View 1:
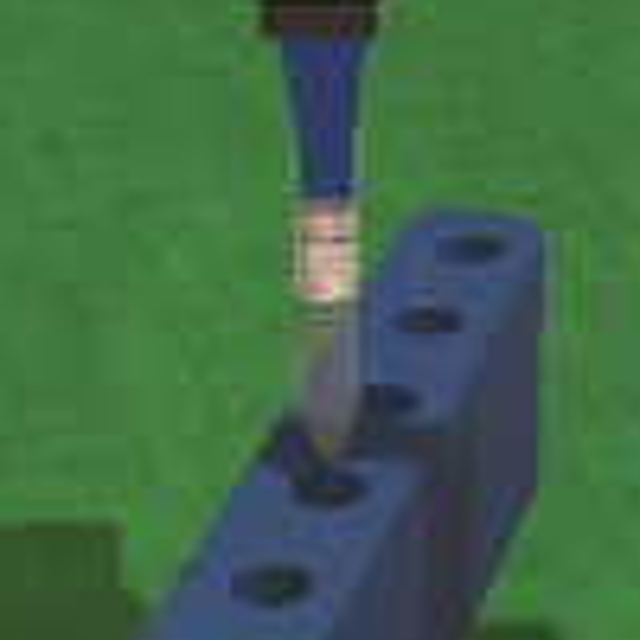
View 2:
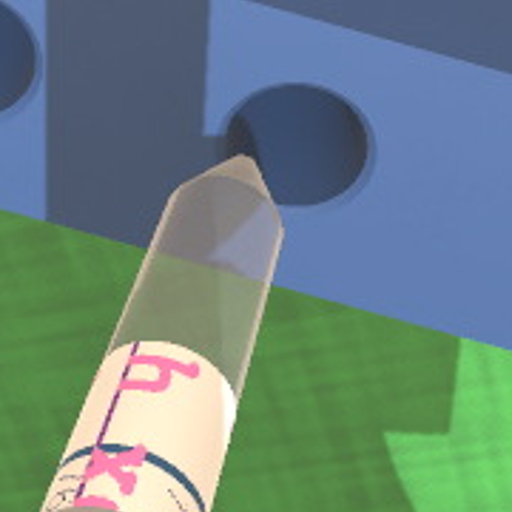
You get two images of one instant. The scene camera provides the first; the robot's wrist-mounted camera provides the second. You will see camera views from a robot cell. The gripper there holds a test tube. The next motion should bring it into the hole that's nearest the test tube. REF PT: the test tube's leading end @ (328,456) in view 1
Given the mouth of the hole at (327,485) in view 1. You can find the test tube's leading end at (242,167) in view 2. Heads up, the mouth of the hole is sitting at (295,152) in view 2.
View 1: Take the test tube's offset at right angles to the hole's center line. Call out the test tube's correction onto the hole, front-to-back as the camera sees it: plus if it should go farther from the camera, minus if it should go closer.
-5 mm

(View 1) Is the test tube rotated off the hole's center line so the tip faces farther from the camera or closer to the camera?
closer

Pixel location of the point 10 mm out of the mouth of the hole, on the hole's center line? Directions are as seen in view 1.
(327,437)

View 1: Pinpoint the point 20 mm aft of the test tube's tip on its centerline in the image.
(328,352)

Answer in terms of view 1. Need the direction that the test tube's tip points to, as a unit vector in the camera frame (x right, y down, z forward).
[0.00, 0.98, 0.22]

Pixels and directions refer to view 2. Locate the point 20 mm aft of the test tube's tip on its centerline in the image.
(198,299)

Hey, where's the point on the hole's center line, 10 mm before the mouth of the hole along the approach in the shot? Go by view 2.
(295,212)

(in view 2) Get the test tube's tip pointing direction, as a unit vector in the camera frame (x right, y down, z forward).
[0.27, -0.44, 0.86]

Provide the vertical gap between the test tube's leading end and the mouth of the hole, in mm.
3

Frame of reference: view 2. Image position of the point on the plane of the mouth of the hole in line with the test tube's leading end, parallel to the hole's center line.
(243,149)

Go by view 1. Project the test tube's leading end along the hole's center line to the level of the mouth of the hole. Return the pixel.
(328,471)

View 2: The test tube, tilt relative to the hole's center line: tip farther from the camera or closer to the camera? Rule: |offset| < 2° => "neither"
neither
